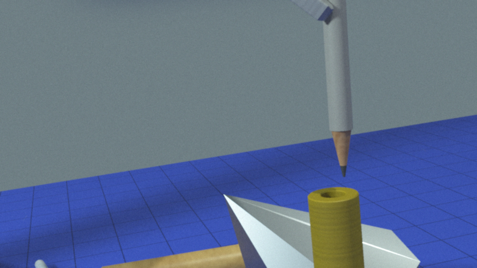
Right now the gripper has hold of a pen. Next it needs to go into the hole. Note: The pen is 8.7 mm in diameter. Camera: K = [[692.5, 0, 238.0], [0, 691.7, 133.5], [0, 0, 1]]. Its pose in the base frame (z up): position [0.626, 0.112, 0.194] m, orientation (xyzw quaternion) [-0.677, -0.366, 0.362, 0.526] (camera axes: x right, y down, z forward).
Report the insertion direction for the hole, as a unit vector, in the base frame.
[0.00, 0.00, -1.00]

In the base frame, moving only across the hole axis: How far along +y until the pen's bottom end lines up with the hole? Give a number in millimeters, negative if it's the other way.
-2.6

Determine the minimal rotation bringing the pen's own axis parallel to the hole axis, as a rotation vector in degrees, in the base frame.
[2, 1, 0]

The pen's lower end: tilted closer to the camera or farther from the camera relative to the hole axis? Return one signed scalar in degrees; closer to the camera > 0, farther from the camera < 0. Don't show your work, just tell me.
2

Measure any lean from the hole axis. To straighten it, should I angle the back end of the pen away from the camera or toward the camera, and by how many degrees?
Toward the camera, 2 degrees

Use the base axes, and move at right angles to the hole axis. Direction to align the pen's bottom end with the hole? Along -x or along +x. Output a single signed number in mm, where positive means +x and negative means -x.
-4.4

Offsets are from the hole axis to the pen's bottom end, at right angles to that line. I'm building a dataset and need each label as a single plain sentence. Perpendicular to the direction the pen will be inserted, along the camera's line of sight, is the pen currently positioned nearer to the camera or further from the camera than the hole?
It is positioned nearer to the camera.

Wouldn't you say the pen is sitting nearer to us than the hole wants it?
Yes

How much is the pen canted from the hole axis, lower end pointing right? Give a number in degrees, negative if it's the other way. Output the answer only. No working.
-1

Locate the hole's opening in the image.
(333, 193)

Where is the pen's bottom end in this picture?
(344, 176)

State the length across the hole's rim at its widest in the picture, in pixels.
25

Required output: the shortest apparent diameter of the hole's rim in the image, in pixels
7

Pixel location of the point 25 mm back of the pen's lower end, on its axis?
(340, 110)

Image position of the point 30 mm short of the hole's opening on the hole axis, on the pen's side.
(326, 116)

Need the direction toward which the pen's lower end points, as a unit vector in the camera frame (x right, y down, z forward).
[0.08, 0.99, 0.15]

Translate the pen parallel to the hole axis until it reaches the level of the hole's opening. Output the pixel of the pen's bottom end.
(345, 194)

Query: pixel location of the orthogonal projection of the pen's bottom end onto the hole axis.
(331, 176)
